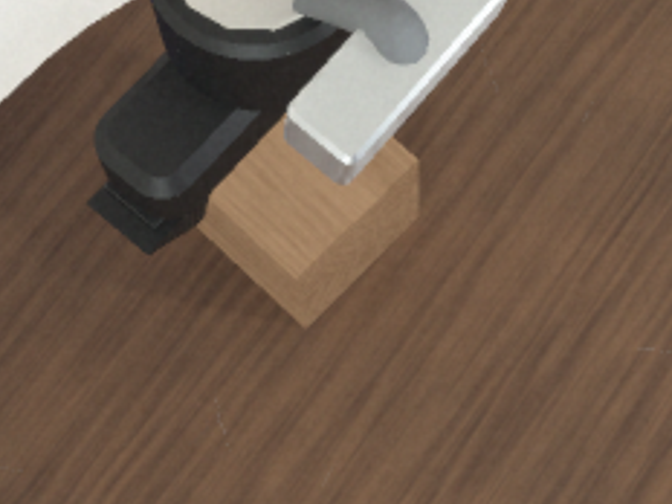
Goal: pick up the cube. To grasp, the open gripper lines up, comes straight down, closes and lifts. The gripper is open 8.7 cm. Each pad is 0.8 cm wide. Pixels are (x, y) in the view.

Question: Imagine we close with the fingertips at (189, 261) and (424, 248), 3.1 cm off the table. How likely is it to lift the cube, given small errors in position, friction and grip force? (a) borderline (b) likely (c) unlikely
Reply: c
